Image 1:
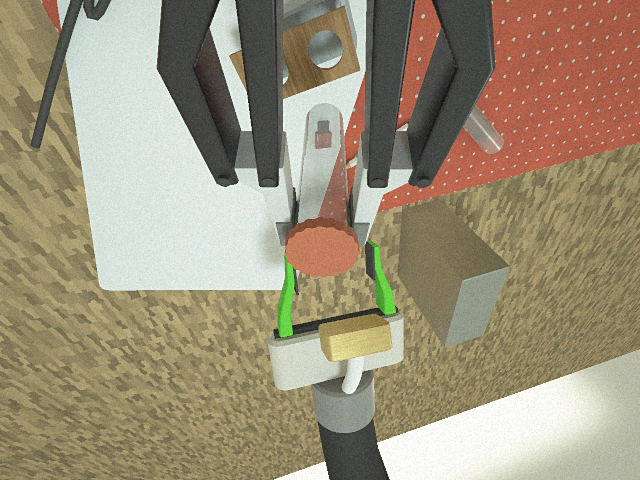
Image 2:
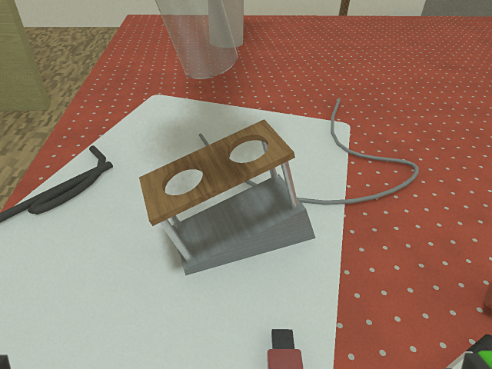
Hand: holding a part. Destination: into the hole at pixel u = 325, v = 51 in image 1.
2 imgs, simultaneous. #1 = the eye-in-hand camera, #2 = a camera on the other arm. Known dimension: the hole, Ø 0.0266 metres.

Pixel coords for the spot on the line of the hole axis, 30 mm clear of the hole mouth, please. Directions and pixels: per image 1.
(325, 64)

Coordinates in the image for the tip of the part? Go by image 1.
(324, 121)

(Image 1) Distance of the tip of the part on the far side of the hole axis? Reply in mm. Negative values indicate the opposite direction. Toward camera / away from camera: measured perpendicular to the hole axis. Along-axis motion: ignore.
23

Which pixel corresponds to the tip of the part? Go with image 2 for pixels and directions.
(212, 65)

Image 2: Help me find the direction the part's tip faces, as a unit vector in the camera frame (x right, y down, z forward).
[0.26, 0.69, 0.68]

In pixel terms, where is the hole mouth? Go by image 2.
(247, 148)

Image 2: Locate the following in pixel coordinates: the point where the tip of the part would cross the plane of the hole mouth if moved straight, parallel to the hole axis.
(249, 172)

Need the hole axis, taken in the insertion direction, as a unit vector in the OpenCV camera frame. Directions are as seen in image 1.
[0.03, -0.72, 0.69]

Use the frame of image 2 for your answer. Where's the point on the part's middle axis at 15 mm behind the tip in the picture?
(200, 32)

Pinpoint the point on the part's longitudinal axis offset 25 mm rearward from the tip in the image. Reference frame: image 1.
(323, 140)

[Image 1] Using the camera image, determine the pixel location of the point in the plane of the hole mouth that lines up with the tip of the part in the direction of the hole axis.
(325, 82)

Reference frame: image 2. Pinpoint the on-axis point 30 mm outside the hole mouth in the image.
(234, 108)
